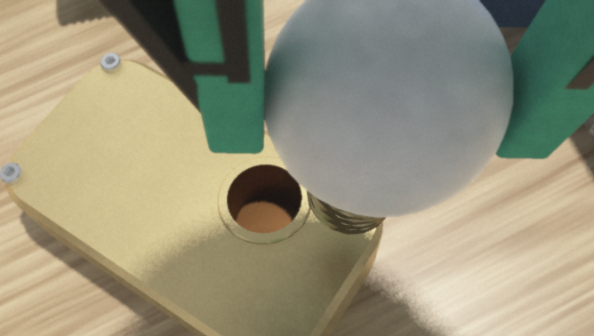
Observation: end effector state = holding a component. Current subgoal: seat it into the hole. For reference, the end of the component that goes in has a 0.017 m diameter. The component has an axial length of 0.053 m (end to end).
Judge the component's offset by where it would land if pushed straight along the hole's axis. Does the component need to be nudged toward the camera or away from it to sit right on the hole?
Away from it

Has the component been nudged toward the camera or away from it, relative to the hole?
Toward it

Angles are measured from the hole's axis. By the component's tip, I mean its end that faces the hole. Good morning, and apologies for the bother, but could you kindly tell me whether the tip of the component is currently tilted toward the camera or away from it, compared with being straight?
Away

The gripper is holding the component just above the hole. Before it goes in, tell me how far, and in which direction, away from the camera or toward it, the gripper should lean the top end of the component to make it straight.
4.0 degrees, away from the camera

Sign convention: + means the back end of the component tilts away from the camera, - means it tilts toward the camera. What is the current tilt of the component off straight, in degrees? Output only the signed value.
-4.0

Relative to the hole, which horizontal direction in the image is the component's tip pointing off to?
Left

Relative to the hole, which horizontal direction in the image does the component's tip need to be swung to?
Right

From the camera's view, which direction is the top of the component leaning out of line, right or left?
Right

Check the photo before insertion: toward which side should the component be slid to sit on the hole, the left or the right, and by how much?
The left, 18.1 mm
